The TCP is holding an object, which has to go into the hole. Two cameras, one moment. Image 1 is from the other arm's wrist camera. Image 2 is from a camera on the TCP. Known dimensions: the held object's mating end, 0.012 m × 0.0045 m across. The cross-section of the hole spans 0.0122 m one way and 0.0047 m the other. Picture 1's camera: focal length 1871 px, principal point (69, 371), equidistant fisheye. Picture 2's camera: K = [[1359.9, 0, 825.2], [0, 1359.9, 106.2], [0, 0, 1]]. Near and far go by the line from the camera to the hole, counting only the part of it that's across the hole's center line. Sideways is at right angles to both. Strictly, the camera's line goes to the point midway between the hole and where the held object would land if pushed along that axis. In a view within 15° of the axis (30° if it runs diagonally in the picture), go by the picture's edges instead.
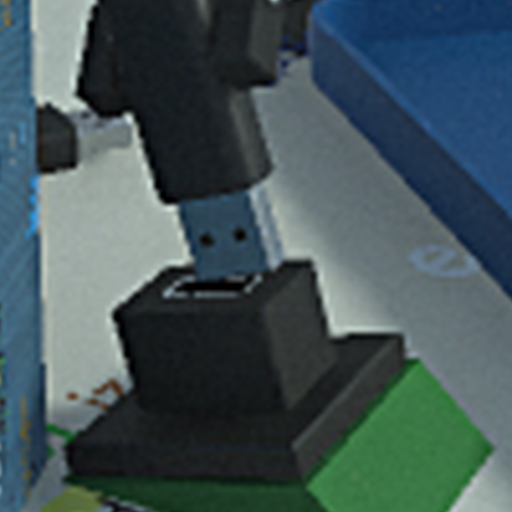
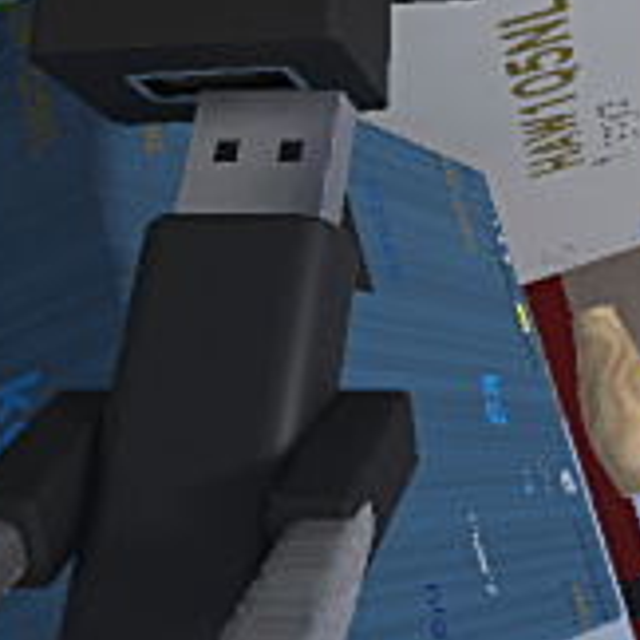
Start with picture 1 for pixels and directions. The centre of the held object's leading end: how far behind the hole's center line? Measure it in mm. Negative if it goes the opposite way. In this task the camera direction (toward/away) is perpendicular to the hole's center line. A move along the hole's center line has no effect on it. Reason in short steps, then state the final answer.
Picture 1: tip at (242, 271), hole at (211, 286)
Picture 2: tip at (280, 99), hole at (220, 84)
Let g be the gap along the axis, d the offset away from picture 1's camera, and s the offset to the right in picture 1
s ≈ 4.6 mm
In picture 1 it looks 0.9 mm out along the axis: 0.95 g + 0.32 d = 0.9
In picture 2 it looks 4.8 mm across the axis (right is positive): -0.82 d + 0.57 s = 4.8
Solving: g = 1.8 mm, d = -2.7 mm
Answer: -2.7

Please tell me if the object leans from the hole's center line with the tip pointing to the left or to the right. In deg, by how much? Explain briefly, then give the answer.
Tip at (242, 271)
30 mm back along its center line: (178, 62)
If it were straight, that would be at (187, 63)
The difference has a component of 7.5 px to the left
At about 7.52 px/mm, that's 7.5 / 7.52 = 1.0 mm
Its back end leans asin(1.0 / 30) = 2° that way, so its tip points to the right
Answer: Right, 2°

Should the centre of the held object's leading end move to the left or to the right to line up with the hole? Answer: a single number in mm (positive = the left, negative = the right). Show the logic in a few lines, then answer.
Tip at (242, 271), hole at (211, 286)
Gap along the axis ≈ 1.8 mm
Pushed straight in, it lands at (245, 283)
Its miss has a component of 33.0 px to the right
Scale that way ≈ 7.25 px/mm
Offset = 33.0 / 7.25 = 4.6 mm
Answer: +4.6
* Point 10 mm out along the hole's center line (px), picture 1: (193, 219)
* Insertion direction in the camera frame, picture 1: [0.27, 0.90, 0.34]
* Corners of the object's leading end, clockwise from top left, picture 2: (198, 87), (341, 87), (358, 109), (220, 109)
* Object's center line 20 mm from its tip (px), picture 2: (238, 328)
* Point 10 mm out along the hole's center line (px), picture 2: (211, 195)
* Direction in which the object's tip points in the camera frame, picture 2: [0.00, -0.91, 0.41]
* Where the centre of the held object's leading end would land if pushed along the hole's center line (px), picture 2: (281, 79)

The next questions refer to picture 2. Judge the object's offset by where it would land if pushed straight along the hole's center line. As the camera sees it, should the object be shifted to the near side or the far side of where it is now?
the far side

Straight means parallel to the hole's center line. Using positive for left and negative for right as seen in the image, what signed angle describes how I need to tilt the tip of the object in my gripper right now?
6°
